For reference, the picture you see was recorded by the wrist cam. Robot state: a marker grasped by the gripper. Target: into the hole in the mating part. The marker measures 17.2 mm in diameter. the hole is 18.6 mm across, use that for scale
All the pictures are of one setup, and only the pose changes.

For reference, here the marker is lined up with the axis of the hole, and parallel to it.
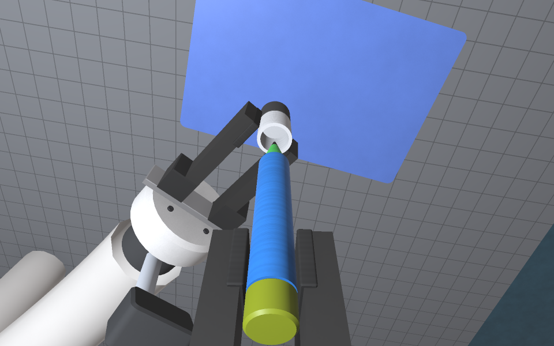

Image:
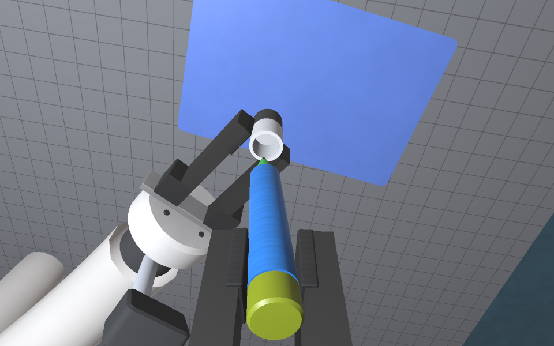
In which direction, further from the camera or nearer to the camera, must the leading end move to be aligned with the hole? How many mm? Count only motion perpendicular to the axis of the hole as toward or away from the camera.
nearer, 3.3 mm

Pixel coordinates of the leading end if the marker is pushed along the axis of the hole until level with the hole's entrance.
(264, 150)

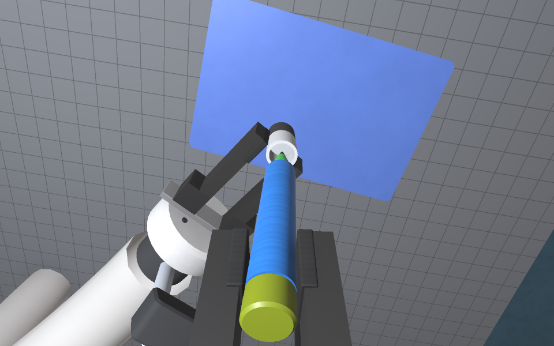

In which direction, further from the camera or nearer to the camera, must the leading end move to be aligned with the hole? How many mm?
further, 11.6 mm

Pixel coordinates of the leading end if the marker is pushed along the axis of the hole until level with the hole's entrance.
(281, 140)

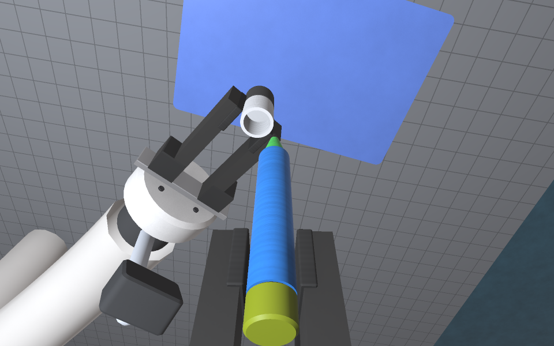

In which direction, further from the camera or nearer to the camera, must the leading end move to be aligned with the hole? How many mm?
further, 3.0 mm

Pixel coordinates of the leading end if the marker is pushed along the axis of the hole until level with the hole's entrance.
(274, 120)

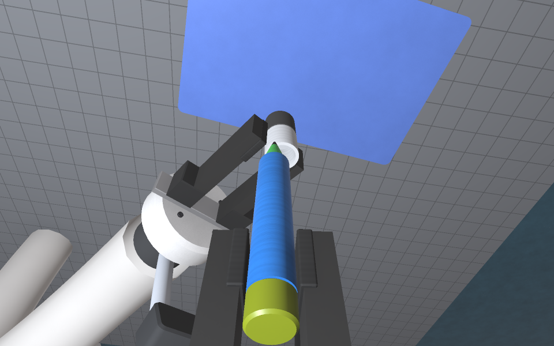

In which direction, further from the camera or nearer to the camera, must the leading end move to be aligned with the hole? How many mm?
further, 13.0 mm

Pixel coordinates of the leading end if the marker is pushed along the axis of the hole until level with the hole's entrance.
(274, 140)

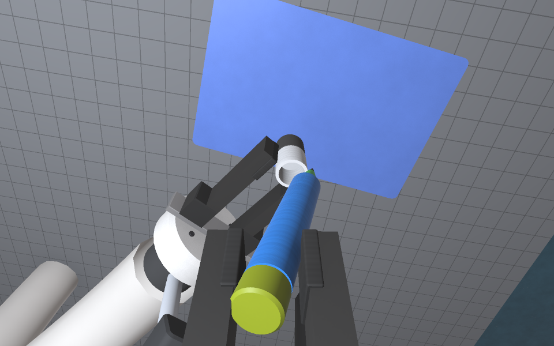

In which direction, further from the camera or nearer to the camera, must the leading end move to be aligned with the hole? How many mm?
further, 8.7 mm

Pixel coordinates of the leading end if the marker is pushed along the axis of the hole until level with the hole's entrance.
(310, 160)
